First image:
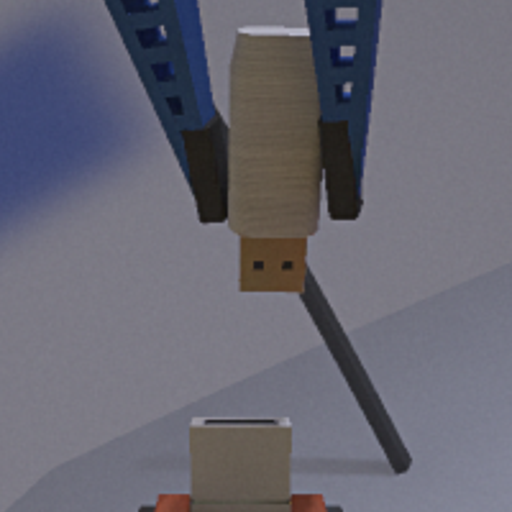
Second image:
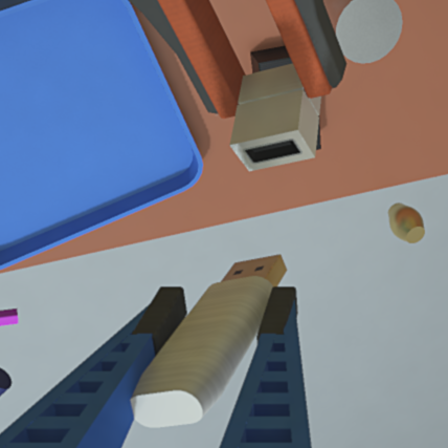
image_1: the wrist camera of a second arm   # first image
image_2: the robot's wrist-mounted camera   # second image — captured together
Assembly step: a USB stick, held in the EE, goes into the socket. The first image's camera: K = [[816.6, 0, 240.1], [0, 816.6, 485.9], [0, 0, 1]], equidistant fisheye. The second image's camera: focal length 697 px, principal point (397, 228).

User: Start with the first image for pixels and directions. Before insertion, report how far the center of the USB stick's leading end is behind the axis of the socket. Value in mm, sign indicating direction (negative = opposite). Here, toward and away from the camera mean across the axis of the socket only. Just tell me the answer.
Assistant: 11.6

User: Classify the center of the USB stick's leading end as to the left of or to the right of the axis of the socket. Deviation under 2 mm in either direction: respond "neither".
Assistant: right

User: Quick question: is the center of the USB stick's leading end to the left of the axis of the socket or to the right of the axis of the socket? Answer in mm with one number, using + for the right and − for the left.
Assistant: 5.4

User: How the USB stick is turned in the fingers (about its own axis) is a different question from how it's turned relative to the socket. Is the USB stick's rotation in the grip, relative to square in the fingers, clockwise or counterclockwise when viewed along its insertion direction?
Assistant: Counterclockwise

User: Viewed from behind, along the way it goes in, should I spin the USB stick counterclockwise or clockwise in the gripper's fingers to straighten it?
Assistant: clockwise

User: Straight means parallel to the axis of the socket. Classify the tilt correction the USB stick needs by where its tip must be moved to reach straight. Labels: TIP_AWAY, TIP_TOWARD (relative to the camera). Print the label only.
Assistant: TIP_TOWARD

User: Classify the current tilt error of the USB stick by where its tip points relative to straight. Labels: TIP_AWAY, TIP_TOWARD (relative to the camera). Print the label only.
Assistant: TIP_AWAY

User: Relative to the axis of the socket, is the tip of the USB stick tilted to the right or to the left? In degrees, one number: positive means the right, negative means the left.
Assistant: -1
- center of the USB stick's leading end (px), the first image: (271, 287)
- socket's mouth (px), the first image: (240, 421)
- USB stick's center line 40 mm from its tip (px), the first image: (279, 77)
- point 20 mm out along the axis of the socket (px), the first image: (240, 307)
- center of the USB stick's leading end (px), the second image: (261, 266)
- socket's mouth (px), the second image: (272, 151)
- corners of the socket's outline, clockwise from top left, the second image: (244, 149), (292, 139), (301, 152), (253, 163)
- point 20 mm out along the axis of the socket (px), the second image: (262, 220)
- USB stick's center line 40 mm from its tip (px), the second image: (185, 378)
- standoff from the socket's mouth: 23.6 mm
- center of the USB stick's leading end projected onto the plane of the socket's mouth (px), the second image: (272, 185)
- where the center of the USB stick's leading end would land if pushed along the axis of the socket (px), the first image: (270, 412)
